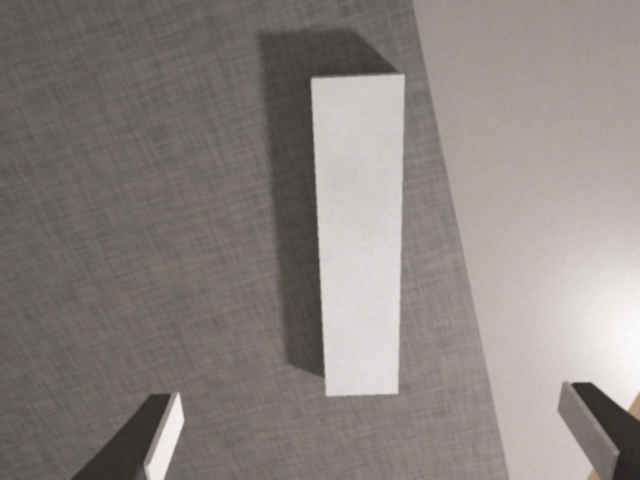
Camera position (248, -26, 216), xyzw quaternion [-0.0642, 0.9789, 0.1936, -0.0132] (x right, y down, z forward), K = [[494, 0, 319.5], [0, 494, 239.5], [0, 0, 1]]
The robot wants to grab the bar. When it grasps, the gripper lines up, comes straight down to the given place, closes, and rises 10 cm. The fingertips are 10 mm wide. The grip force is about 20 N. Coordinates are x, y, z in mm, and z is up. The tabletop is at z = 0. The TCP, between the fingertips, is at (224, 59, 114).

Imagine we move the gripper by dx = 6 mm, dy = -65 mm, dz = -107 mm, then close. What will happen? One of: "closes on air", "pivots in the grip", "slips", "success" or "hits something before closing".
success

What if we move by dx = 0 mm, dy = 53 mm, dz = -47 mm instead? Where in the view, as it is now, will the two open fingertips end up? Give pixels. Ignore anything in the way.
(209, 429) and (461, 422)

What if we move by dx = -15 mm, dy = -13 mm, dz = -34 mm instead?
(258, 303) and (569, 294)

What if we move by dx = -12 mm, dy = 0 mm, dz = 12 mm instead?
(218, 446) and (631, 435)

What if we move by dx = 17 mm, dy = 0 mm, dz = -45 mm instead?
(165, 310) and (452, 302)

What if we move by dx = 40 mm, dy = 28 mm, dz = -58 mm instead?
(115, 347) and (368, 339)

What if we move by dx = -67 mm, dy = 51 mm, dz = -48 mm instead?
(378, 441) and (627, 435)

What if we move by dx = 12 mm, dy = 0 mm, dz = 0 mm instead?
(136, 401) and (515, 390)
